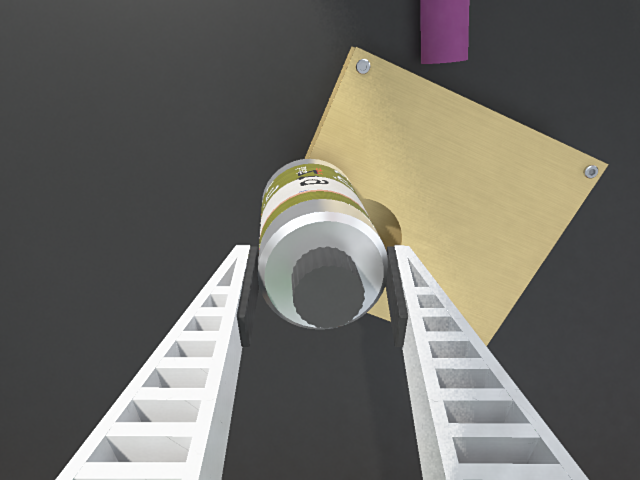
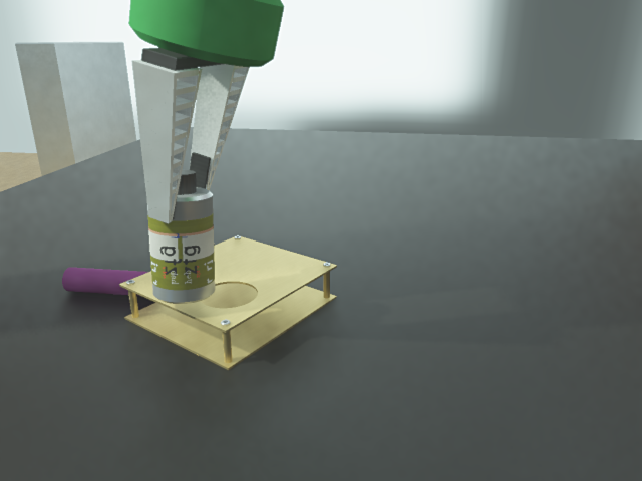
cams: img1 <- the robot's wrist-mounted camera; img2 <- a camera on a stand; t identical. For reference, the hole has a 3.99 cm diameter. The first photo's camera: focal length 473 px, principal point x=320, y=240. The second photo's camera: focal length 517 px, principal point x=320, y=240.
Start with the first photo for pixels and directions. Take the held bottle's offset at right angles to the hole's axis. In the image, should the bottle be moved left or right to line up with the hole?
Right

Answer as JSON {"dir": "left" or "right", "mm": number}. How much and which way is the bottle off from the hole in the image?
{"dir": "left", "mm": 20.1}

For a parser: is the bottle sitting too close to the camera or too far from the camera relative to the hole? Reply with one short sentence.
It is too close to the camera.

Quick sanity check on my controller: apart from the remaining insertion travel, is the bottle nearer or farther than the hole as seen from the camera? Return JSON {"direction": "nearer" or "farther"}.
{"direction": "nearer"}

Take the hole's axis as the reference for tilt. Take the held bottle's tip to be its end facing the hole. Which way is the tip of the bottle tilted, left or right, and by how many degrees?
Left, 5 degrees

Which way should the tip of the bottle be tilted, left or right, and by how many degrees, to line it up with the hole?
Right, 5 degrees

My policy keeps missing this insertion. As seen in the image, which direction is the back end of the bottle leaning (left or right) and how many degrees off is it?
Right, 5 degrees
